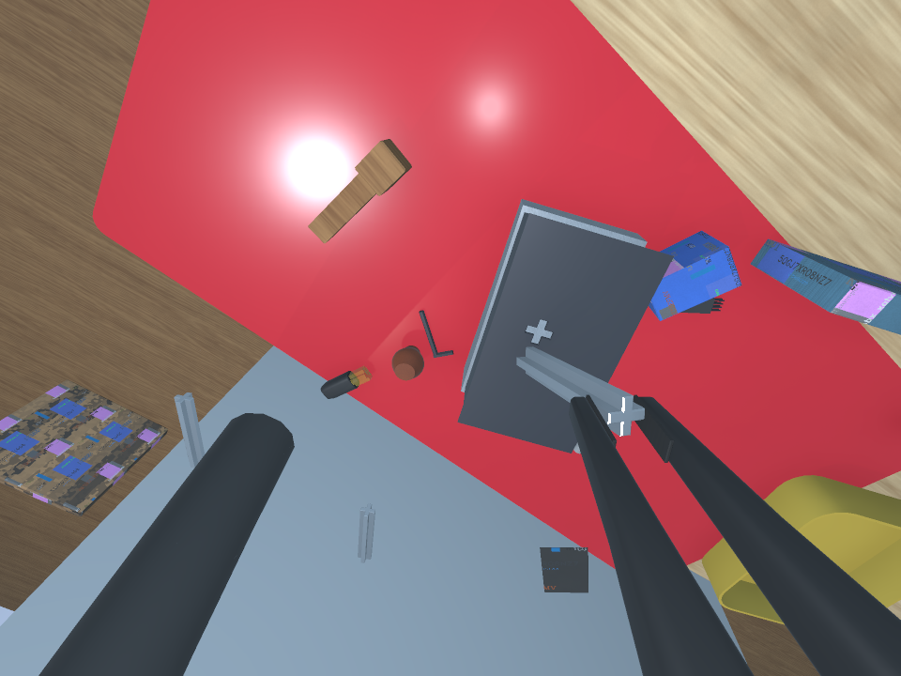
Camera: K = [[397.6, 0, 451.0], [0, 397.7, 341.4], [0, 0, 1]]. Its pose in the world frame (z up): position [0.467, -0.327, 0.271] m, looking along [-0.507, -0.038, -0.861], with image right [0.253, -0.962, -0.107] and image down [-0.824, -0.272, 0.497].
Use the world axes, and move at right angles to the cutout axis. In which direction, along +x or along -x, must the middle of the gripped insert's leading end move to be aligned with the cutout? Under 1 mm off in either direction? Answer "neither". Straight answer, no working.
+x
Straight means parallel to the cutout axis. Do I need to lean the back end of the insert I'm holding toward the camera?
No.
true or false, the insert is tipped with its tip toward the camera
false
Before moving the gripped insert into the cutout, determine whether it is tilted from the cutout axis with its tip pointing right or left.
left
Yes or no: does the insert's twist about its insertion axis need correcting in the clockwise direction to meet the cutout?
Yes
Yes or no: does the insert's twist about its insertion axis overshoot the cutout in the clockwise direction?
No
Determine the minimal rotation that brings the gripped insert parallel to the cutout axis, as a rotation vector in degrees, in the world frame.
[-14, -17, 1]
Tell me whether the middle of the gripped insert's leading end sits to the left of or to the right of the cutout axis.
left
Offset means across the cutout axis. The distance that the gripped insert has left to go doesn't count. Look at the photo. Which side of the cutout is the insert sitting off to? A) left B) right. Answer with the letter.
A
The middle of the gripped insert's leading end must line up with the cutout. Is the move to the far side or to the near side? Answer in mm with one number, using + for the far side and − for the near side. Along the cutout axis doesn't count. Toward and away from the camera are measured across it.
-10.5
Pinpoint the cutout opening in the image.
(539, 332)
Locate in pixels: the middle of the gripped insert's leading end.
(528, 359)
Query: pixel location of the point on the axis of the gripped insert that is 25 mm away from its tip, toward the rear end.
(549, 371)
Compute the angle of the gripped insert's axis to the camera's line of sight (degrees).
28
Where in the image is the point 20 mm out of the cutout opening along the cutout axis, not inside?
(543, 347)
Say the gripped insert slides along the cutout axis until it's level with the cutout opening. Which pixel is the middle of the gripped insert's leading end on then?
(527, 352)
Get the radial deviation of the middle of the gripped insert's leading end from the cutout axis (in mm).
14.1
